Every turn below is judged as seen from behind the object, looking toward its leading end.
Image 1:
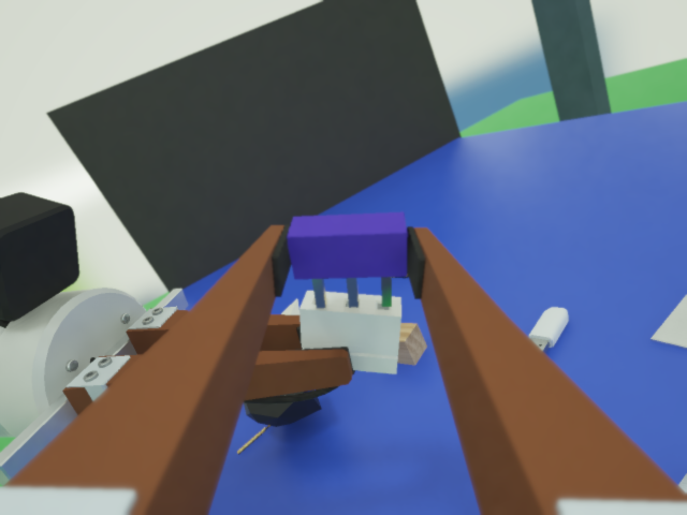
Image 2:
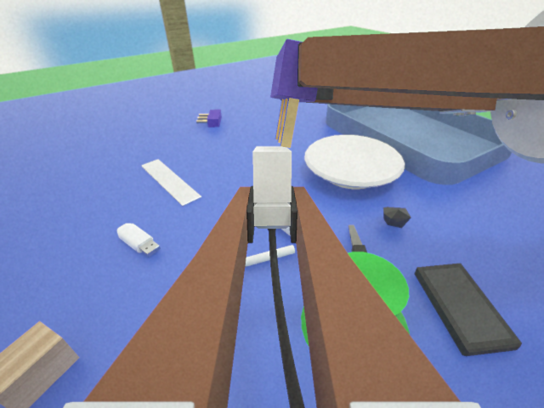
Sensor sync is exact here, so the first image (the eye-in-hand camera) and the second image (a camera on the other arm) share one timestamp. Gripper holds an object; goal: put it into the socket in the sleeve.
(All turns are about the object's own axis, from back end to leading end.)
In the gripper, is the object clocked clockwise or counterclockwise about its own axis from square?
clockwise
